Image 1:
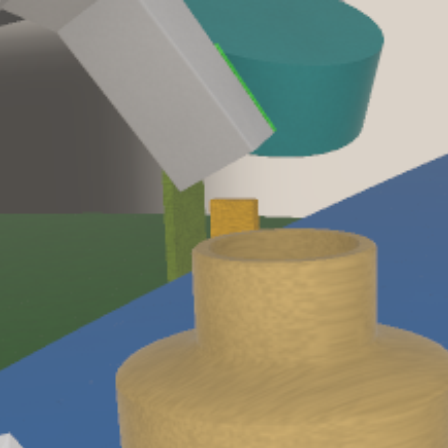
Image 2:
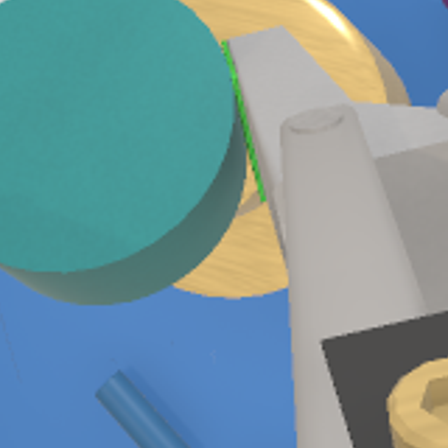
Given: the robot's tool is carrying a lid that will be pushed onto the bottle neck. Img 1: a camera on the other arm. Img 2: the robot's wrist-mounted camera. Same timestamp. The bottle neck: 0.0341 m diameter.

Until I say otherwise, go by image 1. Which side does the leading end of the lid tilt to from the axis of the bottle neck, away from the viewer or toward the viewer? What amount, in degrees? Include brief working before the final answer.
If it were straight, the lid would be seen about 86° from end-on
It's seen about 64° from end-on
Its back end leans 86 - 64 = 22° toward the viewer, so its leading end points away from the viewer
Answer: 22 degrees away

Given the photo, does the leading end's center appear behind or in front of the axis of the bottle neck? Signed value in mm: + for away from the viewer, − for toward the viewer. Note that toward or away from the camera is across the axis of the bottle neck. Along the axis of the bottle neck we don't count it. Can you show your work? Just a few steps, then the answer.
Image 1: leading end at (256, 105), bottle neck at (284, 243)
Image 2: leading end at (107, 166), bottle neck at (178, 127)
Let g be the gap along the axis, d the offset away from image 1's camera, and s the offset to the right in image 1
s ≈ -4.4 mm
In image 1 it looks 26.1 mm out along the axis: 0.98 g + 0.19 d = 26.1
In image 2 it looks 6.5 mm across the axis (down is positive): 0.71 d - 0.7 s = 6.5
Solving: g = 25.7 mm, d = 4.8 mm
Answer: +4.8

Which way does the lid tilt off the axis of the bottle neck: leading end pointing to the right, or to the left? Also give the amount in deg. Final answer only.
10 degrees left
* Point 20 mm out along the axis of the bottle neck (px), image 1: (281, 137)
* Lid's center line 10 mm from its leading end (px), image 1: (265, 57)
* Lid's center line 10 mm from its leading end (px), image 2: (88, 138)
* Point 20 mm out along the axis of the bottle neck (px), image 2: (130, 122)
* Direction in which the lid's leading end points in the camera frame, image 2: [0.14, 0.40, 0.91]
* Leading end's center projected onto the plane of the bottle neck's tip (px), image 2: (173, 165)
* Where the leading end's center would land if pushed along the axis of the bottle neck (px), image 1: (260, 239)
